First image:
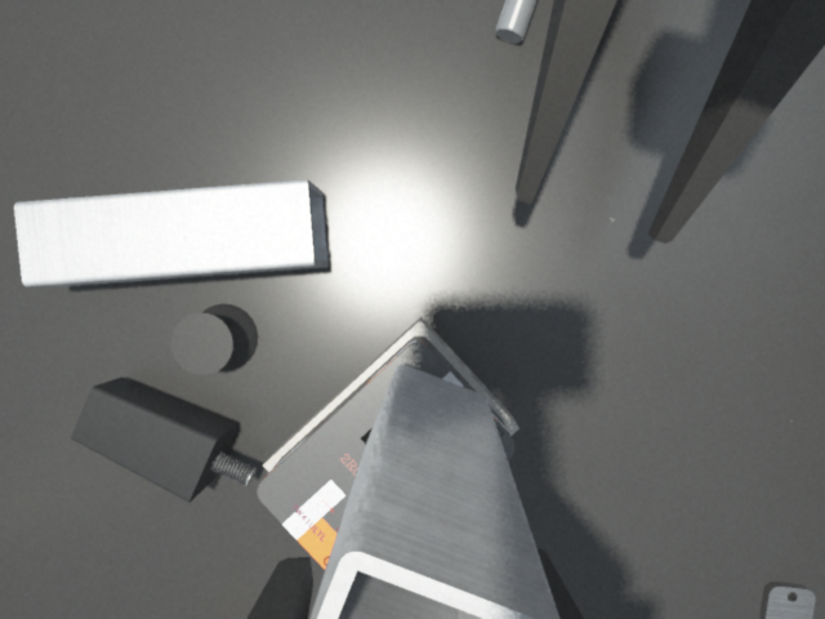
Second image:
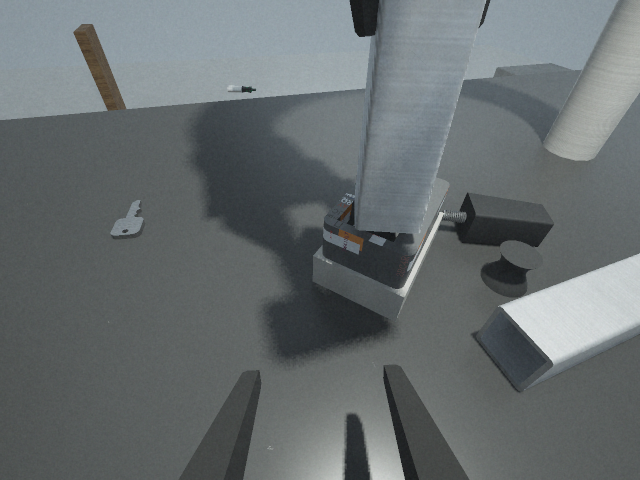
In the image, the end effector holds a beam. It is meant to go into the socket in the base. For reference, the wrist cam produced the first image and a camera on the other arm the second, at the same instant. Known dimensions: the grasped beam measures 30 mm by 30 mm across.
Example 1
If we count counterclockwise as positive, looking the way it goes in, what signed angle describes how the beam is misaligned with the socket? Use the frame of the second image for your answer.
26°

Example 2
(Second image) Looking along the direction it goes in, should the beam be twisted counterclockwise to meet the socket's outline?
No.

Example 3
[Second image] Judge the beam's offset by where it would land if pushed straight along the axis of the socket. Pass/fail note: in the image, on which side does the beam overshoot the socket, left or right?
Right

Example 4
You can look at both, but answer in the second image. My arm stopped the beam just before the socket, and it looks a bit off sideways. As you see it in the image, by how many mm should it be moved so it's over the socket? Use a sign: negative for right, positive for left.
+4.1 mm

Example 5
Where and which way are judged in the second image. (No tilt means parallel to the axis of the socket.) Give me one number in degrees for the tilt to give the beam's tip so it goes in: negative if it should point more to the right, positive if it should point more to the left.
+2°

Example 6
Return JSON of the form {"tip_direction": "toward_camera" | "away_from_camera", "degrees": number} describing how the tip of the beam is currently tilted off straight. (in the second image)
{"tip_direction": "toward_camera", "degrees": 4}

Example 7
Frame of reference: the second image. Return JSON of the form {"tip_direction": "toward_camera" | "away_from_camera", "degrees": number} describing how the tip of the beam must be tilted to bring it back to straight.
{"tip_direction": "away_from_camera", "degrees": 4}

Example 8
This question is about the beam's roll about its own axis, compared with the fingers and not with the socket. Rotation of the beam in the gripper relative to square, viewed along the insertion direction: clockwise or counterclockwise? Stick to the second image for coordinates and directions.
Clockwise

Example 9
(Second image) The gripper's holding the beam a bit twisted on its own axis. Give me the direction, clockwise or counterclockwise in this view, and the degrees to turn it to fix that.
Counterclockwise, 24°

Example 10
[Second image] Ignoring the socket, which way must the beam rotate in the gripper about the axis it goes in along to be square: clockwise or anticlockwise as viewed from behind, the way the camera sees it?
anticlockwise

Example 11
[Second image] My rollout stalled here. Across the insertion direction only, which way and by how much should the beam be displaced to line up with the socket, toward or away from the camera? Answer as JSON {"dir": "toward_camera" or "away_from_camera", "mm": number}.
{"dir": "away_from_camera", "mm": 6.1}

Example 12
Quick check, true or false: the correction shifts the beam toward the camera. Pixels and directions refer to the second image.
False

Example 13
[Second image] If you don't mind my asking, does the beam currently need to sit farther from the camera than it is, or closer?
farther
